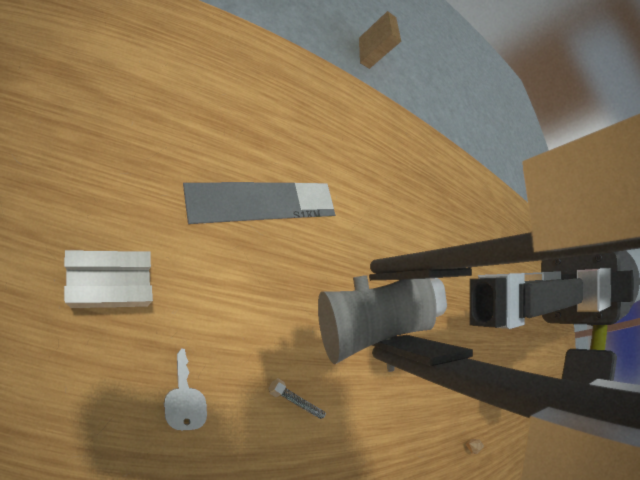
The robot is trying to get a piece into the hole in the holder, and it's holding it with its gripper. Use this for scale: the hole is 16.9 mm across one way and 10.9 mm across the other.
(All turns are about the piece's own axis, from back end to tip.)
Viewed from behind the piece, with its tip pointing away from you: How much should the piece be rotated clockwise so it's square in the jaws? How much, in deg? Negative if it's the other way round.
1
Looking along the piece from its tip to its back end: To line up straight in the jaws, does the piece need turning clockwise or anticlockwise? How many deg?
anticlockwise, 1 degree
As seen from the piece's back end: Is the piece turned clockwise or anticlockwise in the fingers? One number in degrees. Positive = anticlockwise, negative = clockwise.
1
